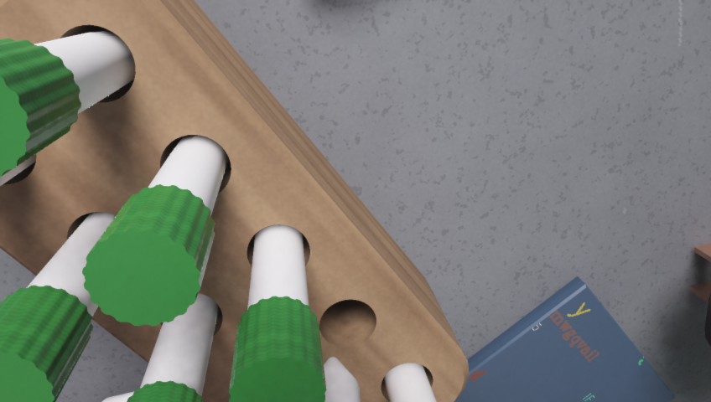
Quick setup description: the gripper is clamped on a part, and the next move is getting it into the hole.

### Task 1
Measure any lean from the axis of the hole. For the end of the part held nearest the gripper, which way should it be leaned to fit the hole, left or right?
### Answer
right
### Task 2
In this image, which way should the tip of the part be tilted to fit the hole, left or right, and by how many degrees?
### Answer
Left, 4 degrees
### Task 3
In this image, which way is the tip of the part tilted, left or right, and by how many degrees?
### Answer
Right, 4 degrees
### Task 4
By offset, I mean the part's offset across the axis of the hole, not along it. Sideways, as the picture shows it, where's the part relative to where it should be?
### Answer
Too far left
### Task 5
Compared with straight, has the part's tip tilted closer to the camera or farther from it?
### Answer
Farther from the camera.
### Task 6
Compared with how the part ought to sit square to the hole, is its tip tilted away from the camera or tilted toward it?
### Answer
Away from the camera
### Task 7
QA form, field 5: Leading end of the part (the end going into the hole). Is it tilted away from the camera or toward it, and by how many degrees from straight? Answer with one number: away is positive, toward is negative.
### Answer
5°
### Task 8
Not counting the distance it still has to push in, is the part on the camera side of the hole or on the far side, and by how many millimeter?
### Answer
On the far side, 4 mm.
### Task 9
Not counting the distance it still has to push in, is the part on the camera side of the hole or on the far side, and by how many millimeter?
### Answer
On the far side, 4 mm.
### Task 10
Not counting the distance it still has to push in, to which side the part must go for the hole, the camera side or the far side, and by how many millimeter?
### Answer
To the camera side, 4 mm.
